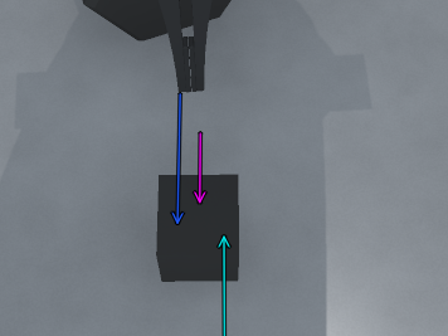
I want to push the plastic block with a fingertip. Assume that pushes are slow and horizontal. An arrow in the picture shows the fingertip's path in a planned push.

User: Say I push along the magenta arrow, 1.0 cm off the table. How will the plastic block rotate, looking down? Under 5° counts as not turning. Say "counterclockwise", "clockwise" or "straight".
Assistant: straight
